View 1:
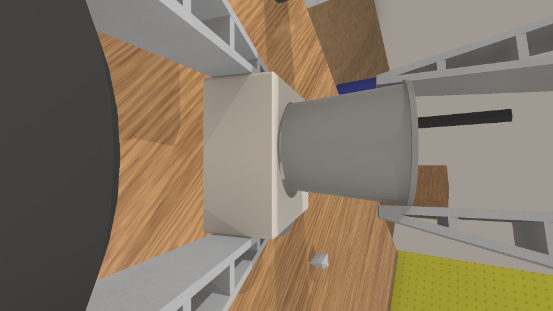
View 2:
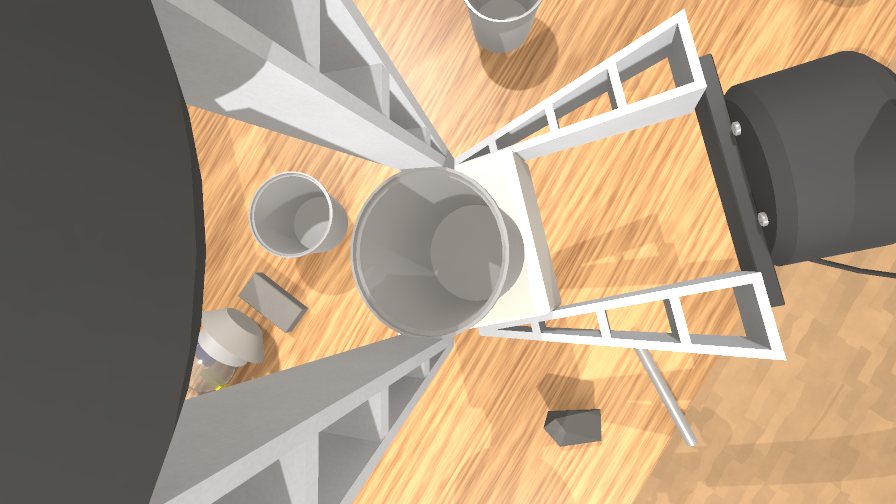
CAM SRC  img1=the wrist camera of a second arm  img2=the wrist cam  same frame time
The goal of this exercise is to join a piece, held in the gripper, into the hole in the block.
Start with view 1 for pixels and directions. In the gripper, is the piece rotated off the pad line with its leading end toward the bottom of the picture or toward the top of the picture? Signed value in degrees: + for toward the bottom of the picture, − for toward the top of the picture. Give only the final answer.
0
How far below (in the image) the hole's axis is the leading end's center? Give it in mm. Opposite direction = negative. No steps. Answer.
-1.7
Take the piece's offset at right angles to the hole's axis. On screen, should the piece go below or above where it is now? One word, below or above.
below
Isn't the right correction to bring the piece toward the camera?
No
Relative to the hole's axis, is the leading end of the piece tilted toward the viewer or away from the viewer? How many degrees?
0 deg
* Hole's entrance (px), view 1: [293, 150]
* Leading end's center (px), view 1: [293, 146]
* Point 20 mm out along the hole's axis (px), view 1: [332, 149]
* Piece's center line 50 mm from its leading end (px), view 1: [405, 144]
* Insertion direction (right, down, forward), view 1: [-0.95, 0.00, 0.31]
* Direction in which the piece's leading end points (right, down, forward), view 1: [-0.95, 0.01, 0.31]
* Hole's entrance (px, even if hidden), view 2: [462, 252]
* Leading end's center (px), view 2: [475, 252]
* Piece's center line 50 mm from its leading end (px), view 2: [424, 252]
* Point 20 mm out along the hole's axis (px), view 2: [444, 252]
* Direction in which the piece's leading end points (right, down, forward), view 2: [0.37, 0.00, 0.93]
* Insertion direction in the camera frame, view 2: [0.38, 0.01, 0.93]
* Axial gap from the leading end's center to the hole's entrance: 1.9 mm
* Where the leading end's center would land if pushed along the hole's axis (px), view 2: [476, 252]
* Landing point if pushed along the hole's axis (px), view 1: [289, 146]
